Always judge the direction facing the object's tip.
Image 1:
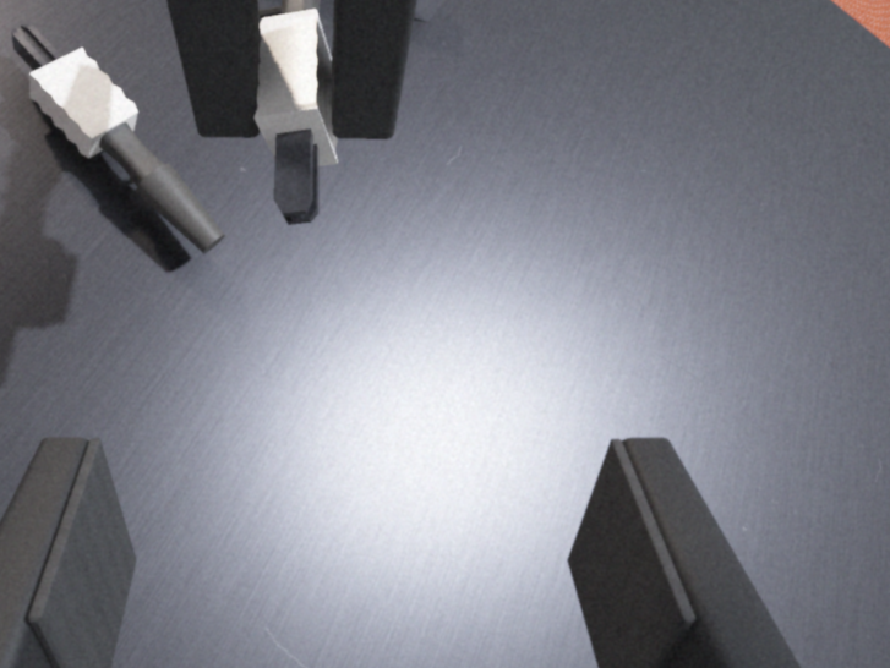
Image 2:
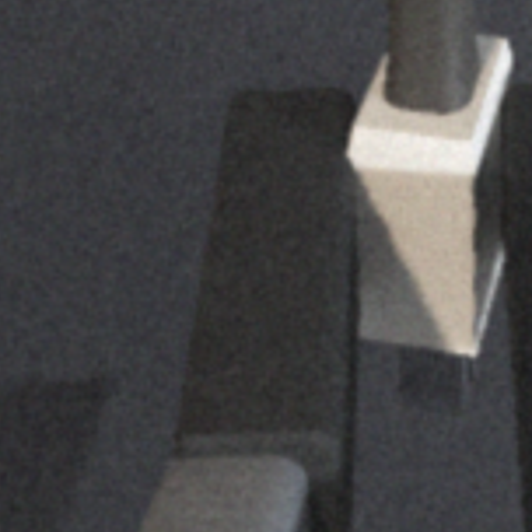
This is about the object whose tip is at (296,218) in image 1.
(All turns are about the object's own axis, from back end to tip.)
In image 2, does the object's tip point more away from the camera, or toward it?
away

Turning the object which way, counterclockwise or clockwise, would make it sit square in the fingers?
clockwise

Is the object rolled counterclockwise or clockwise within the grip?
counterclockwise
